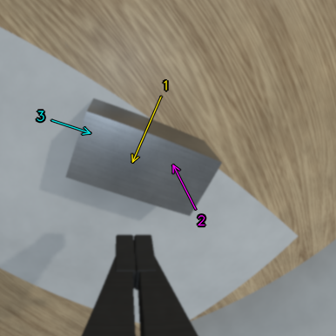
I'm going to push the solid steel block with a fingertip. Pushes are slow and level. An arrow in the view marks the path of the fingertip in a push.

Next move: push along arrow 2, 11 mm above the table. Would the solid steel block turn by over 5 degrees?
Yes
